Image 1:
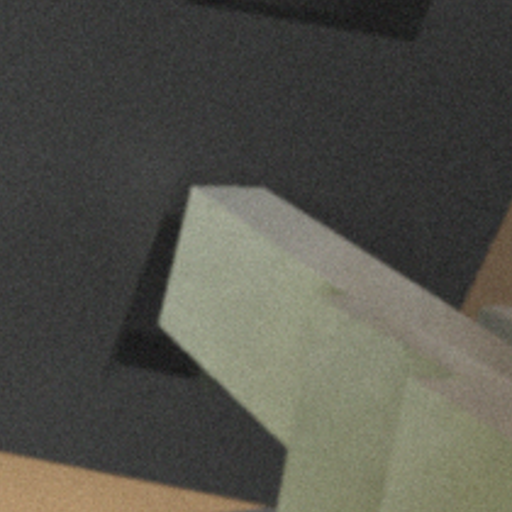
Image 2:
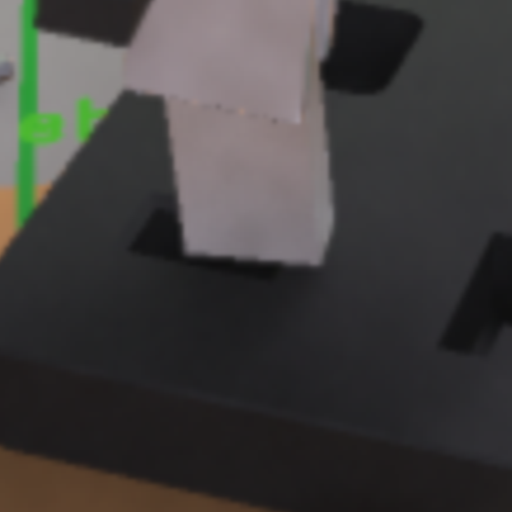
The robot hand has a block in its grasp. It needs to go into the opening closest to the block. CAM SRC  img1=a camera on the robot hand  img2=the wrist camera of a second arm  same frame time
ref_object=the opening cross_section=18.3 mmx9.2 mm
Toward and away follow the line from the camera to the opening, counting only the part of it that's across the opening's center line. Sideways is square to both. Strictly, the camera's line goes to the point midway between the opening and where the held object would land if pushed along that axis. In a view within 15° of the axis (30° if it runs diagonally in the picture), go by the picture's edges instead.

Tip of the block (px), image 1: (208, 256)
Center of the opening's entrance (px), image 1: (188, 307)
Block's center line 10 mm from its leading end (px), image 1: (265, 301)
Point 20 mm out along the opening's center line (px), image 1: (280, 405)
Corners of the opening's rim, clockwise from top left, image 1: (173, 224), (261, 240), (202, 386), (118, 370)
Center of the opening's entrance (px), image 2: (209, 235)
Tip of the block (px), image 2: (260, 238)
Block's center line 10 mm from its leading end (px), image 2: (253, 177)
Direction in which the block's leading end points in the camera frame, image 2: [0.03, 0.82, 0.57]
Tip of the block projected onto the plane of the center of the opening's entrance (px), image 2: (260, 243)
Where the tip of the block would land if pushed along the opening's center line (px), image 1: (205, 253)
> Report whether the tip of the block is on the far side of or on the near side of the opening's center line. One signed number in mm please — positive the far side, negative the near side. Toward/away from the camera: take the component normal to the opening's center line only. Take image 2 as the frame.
-2.2
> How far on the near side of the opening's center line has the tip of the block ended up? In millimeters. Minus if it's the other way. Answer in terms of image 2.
2.2
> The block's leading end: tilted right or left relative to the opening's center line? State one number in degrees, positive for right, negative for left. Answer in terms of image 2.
3
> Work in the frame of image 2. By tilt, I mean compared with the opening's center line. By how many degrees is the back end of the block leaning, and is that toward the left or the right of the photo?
3°, toward the left.
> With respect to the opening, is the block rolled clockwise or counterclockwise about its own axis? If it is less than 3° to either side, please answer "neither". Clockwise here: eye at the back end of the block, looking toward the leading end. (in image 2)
Counterclockwise
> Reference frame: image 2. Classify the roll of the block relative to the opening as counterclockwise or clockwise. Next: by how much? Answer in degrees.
Counterclockwise, 7°
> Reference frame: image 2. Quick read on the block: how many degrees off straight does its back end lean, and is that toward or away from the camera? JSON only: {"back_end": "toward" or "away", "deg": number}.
{"back_end": "toward", "deg": 6}
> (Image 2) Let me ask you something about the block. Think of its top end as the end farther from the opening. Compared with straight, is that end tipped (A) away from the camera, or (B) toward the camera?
B
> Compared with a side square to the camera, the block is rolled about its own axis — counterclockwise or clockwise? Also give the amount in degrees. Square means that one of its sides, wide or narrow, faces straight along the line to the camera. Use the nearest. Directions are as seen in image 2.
Clockwise, 18°
